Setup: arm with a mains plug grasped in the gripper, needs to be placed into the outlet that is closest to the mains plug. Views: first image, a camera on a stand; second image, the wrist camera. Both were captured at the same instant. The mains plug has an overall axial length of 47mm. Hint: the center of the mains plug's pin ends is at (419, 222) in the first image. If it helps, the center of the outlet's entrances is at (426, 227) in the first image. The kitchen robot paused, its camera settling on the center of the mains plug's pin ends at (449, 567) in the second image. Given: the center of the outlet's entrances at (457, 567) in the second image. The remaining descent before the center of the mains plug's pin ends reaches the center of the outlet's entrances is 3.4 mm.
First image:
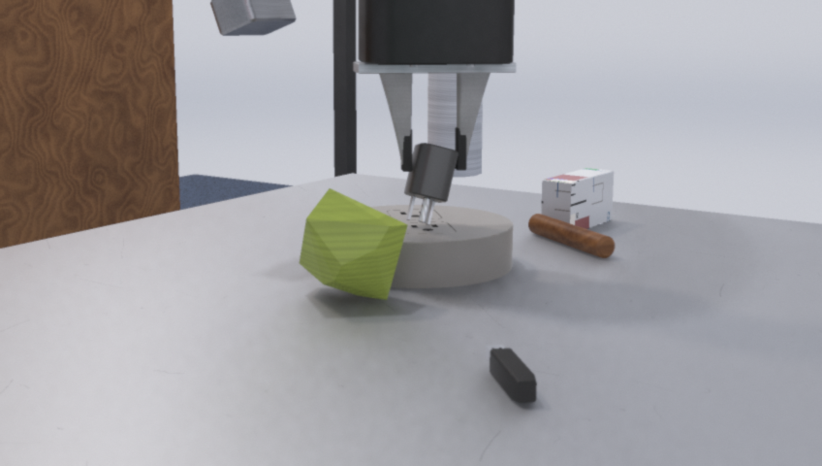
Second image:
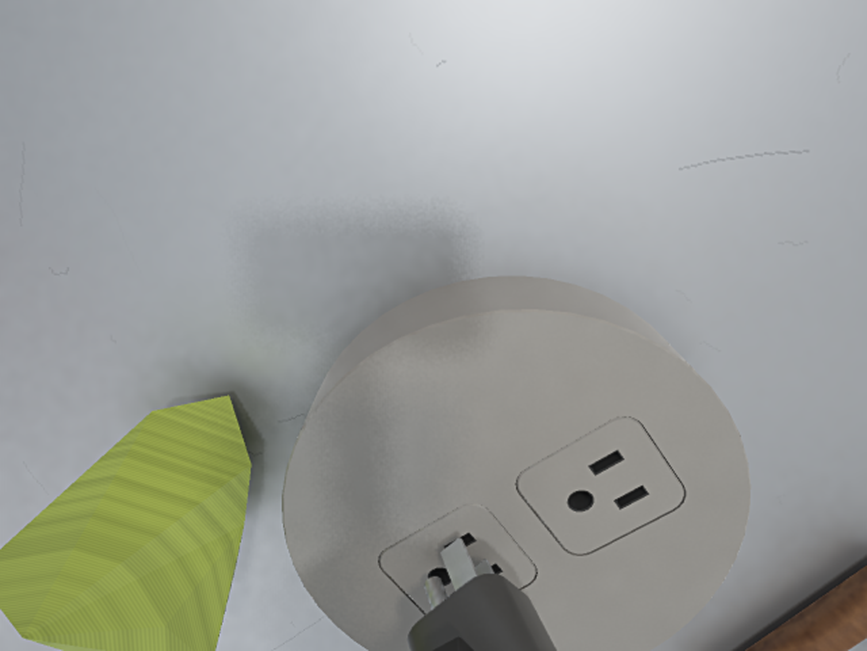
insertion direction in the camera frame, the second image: [0.02, -0.36, 0.93]
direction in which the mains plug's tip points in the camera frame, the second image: [-0.30, -0.43, 0.86]
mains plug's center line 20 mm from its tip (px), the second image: (477, 637)
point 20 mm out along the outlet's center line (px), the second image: (459, 632)
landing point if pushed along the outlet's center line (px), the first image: (419, 227)
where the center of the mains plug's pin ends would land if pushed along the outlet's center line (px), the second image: (449, 557)
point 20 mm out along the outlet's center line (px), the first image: (426, 195)
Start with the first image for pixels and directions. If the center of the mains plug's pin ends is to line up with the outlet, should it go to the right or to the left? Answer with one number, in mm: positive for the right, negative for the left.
4
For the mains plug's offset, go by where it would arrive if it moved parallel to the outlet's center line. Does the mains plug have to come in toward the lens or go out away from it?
out
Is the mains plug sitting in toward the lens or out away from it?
in
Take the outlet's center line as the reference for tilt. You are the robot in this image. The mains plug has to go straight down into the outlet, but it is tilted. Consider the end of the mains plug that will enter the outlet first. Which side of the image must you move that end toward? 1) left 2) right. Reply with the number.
2
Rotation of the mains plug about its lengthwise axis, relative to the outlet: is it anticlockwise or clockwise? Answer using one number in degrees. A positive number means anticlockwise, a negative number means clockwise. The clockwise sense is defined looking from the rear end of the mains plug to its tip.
1.5
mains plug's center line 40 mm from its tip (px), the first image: (434, 158)
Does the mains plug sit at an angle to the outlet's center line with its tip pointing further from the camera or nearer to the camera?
nearer
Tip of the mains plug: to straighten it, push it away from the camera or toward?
Away
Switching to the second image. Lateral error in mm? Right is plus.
-2 mm
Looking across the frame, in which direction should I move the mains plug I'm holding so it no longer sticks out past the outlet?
To the right.
